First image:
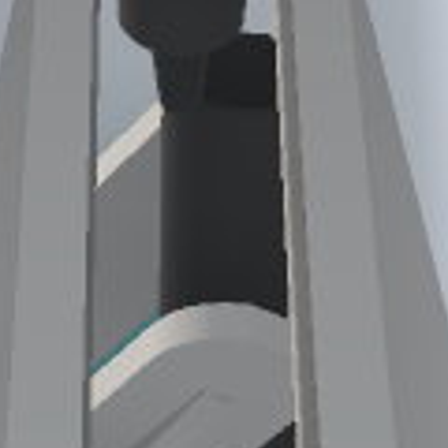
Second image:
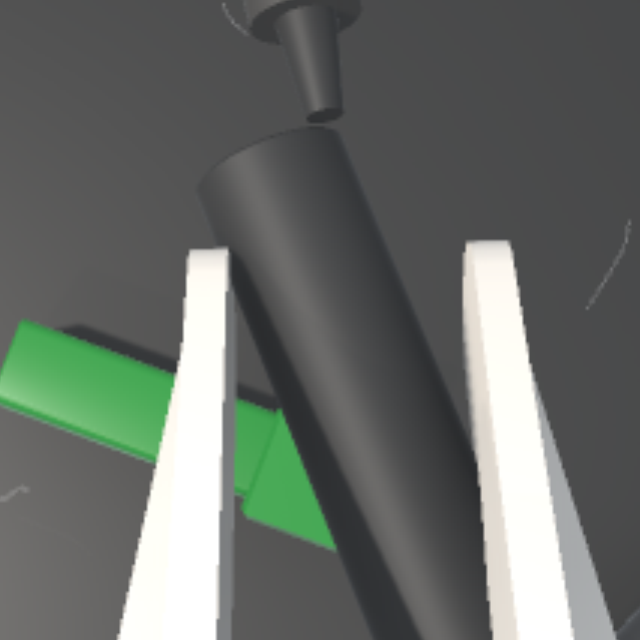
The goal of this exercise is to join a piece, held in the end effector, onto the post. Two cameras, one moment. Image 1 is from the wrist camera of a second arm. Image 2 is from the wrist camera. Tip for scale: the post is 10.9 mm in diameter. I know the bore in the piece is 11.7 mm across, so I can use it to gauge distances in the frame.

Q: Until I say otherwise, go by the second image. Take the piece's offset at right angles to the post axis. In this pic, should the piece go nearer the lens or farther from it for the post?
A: Nearer

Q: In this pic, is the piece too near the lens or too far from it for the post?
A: Too far

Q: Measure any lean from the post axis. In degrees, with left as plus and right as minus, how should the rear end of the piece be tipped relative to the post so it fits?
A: +11°

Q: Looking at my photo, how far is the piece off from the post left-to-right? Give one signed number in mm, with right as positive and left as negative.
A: -5.6 mm

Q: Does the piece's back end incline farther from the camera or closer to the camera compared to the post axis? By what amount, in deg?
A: 1 degree farther

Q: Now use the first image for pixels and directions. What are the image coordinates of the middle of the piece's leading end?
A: (246, 71)

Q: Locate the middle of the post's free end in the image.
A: (179, 100)

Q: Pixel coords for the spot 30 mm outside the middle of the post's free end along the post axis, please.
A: (174, 354)

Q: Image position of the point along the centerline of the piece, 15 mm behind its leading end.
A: (241, 224)

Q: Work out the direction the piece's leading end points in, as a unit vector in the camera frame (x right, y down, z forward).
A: [0.01, -0.90, -0.43]

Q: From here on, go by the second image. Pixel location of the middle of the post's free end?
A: (324, 115)

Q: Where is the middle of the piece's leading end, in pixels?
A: (267, 163)

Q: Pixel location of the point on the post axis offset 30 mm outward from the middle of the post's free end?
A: (392, 457)

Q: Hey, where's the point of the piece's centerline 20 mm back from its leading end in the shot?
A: (352, 370)

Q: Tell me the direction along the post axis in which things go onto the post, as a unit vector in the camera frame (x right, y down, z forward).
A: [-0.18, -0.96, 0.20]

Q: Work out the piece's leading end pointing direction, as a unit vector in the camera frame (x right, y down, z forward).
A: [-0.36, -0.91, 0.19]

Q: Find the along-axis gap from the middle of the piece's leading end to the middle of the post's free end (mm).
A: 1.4

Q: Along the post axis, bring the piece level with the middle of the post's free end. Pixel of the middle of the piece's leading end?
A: (265, 148)

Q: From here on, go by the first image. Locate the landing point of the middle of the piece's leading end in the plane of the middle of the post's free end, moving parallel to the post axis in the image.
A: (247, 58)

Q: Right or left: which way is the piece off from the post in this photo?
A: It's off to the right.

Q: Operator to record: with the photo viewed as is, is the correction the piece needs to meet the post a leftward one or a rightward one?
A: Leftward
